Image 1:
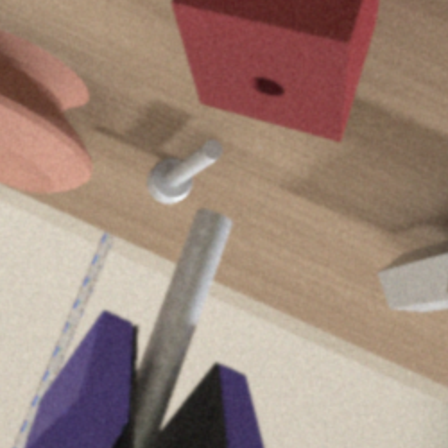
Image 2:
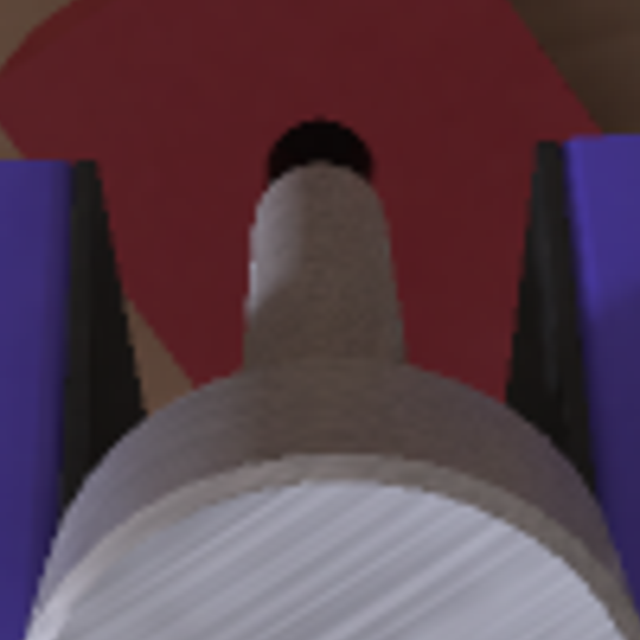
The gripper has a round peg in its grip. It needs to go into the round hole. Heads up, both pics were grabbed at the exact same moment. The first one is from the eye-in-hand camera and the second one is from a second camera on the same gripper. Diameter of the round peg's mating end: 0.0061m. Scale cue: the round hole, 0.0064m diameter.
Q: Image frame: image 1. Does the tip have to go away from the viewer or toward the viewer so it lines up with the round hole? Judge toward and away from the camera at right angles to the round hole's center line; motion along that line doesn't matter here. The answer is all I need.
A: toward

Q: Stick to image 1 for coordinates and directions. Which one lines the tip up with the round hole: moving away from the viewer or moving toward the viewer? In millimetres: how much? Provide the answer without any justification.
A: toward, 2.5 mm

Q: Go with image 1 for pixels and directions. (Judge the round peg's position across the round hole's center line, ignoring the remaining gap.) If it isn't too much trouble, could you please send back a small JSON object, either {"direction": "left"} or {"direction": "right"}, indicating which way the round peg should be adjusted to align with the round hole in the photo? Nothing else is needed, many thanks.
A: {"direction": "right"}

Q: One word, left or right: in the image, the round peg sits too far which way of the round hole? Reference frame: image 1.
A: left

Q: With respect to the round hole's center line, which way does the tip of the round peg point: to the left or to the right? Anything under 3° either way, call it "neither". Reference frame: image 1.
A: neither

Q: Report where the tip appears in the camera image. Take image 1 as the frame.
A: (214, 216)

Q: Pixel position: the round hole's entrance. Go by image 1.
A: (266, 86)

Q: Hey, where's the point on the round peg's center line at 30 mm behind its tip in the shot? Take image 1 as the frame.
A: (145, 408)

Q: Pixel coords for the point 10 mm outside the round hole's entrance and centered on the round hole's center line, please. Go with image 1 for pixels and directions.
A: (248, 137)

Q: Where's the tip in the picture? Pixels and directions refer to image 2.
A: (320, 227)

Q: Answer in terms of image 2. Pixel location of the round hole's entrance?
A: (319, 174)

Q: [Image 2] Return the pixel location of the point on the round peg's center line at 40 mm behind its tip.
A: (330, 553)

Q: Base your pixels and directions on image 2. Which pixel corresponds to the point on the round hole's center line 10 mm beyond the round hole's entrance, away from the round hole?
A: (321, 214)

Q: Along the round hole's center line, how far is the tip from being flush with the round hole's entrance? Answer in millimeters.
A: 24.0 mm

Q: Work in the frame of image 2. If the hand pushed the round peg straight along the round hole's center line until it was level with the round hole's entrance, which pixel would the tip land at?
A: (316, 128)

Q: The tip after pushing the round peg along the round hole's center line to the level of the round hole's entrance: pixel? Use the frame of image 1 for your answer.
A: (259, 90)

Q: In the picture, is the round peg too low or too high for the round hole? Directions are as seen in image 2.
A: It's too high in the picture.

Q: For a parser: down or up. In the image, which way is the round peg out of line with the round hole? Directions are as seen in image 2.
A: up
